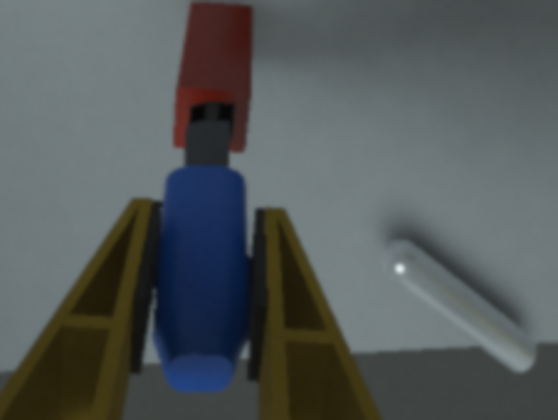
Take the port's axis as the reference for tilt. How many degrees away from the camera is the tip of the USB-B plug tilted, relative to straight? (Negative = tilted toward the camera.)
-3°

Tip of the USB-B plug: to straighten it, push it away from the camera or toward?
Away

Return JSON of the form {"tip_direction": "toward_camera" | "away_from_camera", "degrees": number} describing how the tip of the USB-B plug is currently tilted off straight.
{"tip_direction": "toward_camera", "degrees": 3}

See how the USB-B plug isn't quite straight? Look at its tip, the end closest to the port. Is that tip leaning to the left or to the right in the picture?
Left

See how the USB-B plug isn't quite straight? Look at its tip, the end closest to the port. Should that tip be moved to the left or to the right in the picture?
Right

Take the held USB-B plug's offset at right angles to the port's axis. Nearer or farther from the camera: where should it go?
farther
